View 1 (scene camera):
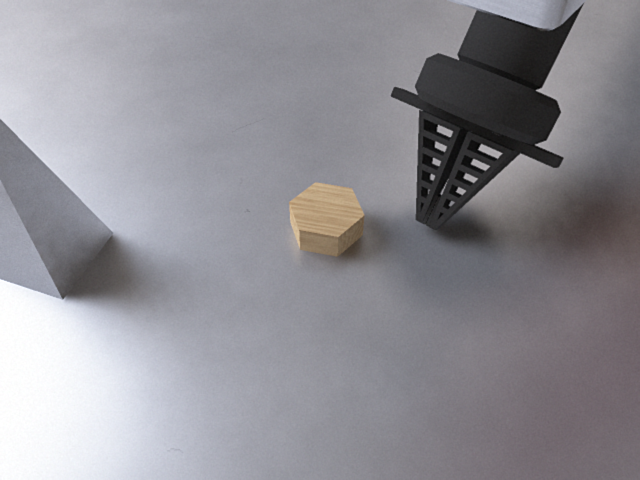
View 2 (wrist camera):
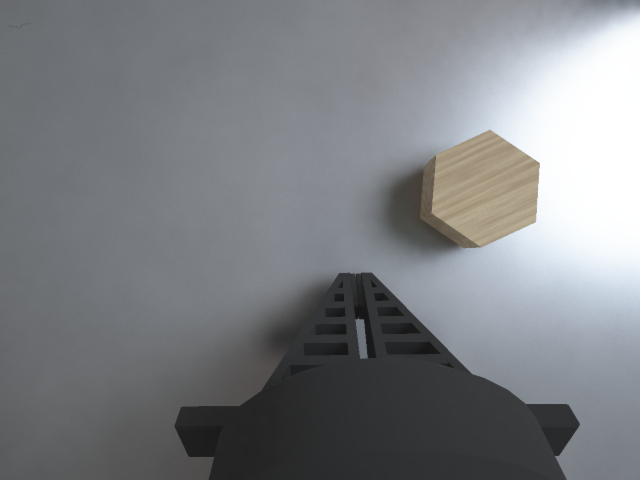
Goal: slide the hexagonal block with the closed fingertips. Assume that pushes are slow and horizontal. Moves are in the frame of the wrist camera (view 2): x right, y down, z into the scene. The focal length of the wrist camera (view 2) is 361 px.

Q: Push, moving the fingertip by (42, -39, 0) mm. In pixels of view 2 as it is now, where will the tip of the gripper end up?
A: (460, 180)

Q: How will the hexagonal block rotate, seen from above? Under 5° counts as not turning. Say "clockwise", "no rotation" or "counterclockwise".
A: clockwise

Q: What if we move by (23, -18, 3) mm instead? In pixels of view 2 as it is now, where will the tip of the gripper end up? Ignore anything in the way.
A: (411, 234)

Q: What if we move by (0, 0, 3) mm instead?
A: (354, 278)

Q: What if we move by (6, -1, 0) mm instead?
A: (370, 276)

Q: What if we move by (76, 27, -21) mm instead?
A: (583, 364)
